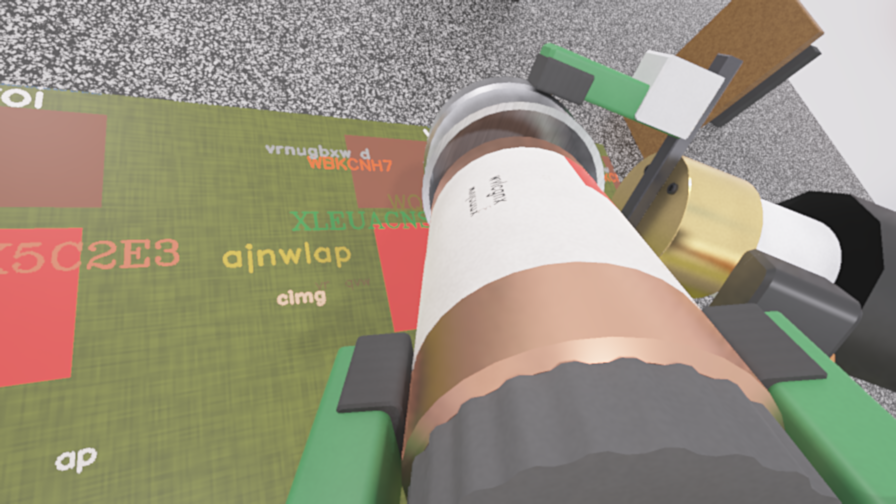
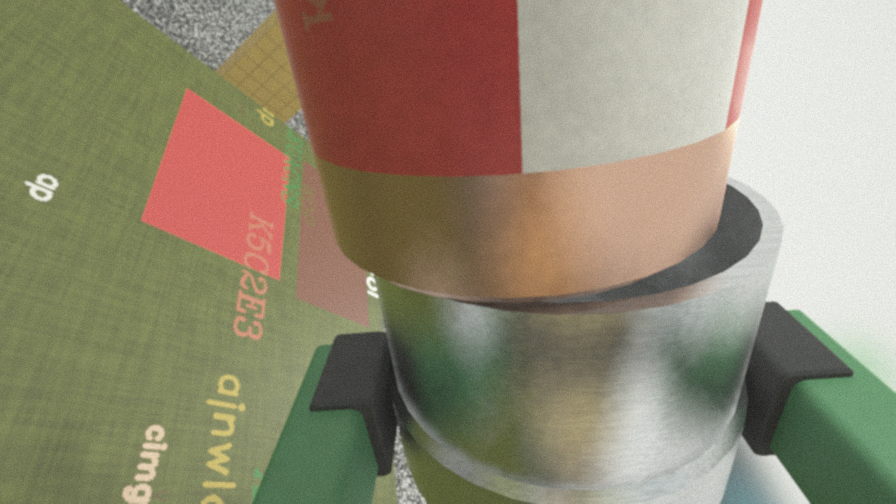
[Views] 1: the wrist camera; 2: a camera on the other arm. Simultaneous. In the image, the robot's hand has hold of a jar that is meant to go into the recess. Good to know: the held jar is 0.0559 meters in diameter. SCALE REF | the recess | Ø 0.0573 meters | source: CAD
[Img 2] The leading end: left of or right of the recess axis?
left
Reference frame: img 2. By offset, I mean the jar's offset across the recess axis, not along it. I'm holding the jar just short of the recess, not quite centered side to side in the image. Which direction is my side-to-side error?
Leftward.
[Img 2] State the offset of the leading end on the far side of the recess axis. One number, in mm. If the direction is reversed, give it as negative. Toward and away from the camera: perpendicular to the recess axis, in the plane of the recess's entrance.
-4
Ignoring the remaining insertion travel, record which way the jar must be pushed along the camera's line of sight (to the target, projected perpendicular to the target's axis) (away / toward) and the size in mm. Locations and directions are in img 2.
Away, 4 mm
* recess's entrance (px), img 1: [512, 195]
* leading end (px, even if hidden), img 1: [511, 215]
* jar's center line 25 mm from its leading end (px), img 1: [521, 250]
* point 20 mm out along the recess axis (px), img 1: [520, 220]
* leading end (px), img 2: [513, 209]
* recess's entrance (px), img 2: [551, 202]
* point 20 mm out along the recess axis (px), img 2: [552, 72]
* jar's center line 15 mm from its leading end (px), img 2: [509, 112]
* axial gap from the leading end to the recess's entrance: 1 mm
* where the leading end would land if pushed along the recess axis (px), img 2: [513, 212]
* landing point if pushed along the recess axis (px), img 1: [511, 214]
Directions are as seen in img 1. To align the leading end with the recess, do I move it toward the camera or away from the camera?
toward
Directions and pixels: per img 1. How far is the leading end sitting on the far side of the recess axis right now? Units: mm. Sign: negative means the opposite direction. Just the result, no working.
+7
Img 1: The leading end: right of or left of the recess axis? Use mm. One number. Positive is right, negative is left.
-2
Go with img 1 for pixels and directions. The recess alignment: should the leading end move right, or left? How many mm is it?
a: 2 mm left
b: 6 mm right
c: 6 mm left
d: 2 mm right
d
